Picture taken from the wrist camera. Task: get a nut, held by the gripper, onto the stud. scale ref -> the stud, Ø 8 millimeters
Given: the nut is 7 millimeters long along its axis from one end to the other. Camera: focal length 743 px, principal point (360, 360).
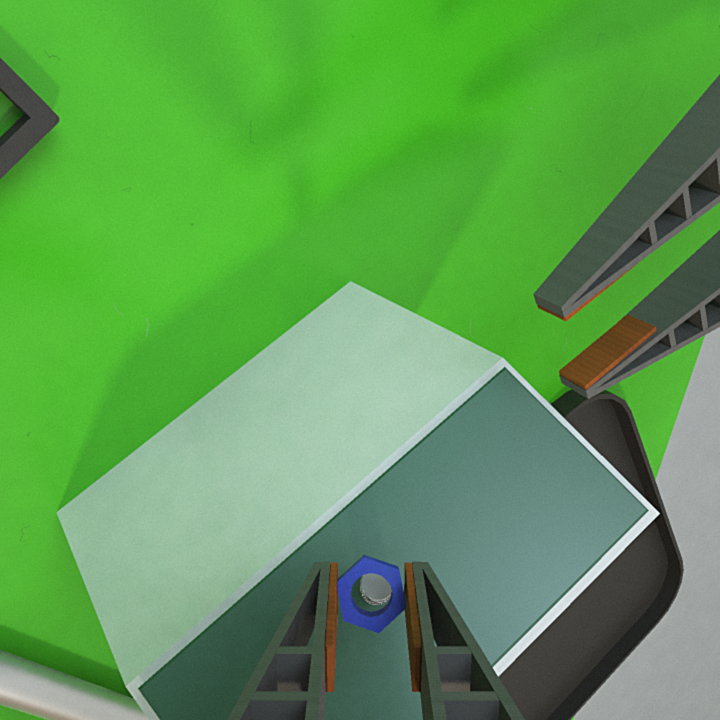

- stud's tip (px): (378, 582)
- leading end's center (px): (371, 590)
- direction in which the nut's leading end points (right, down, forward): [0.01, 0.17, 0.99]
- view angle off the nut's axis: 7.3 degrees
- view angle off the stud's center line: 4.0 degrees
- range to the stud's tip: 17.0 cm
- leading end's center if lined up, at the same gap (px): (379, 579)
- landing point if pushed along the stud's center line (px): (370, 592)
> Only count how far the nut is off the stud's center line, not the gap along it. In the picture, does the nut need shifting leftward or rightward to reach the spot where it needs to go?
It needs shifting rightward.
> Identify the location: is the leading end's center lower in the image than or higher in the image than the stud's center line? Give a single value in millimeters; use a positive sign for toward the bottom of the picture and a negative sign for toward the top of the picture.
+2.2
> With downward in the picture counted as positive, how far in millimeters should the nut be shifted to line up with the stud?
-2.2 mm
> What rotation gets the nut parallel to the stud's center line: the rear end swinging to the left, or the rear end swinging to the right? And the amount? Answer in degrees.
right, 0.6 degrees
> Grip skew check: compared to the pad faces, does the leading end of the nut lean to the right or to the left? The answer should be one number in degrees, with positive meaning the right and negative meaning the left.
+0.6
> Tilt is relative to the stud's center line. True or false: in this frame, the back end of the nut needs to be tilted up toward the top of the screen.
True
